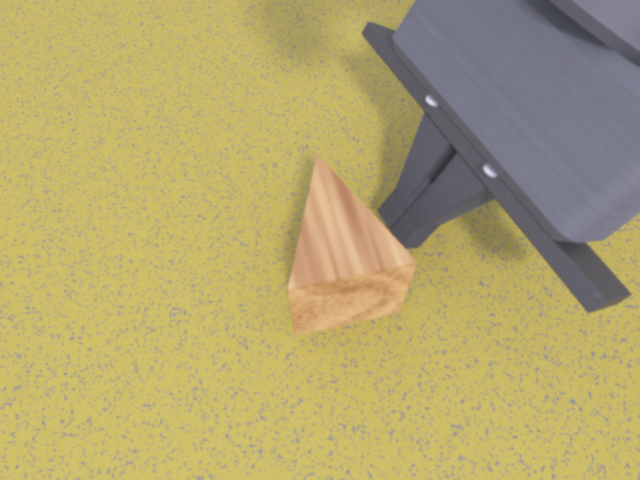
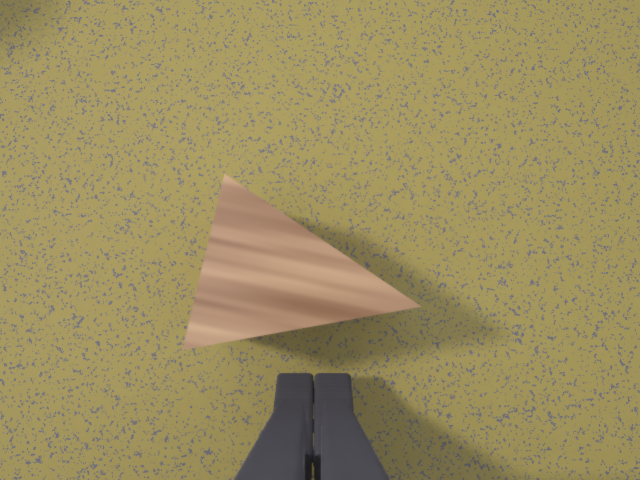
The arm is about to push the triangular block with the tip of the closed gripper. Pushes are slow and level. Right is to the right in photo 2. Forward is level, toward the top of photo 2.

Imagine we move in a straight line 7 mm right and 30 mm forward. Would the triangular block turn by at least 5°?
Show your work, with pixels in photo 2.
The push goes from (314, 386) to (336, 281).
In photo 2, it goes mostly up.
The center of mass is at (283, 277).
The push's line passes right of the center of mass.
Pushing up, right of the center of mass, turns it counterclockwise.
Answer: Yes
